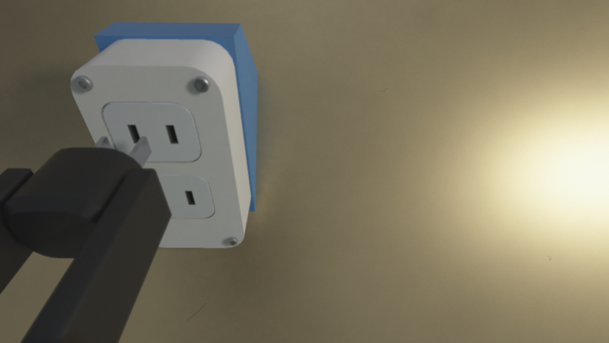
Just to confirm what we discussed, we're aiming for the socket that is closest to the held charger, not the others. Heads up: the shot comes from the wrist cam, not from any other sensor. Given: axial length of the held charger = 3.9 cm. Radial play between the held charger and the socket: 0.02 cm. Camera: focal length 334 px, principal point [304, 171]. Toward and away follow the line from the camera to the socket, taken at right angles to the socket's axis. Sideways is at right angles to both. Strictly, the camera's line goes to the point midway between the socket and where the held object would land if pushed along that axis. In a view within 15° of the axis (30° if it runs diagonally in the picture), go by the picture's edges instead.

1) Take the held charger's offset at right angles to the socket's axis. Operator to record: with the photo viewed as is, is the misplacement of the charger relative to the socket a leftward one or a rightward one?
Leftward
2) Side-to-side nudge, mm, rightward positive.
4.8 mm
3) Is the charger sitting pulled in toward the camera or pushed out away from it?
Pushed out away from the camera, 4.3 mm.
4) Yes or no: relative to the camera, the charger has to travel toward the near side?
Yes
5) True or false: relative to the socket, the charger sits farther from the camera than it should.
True
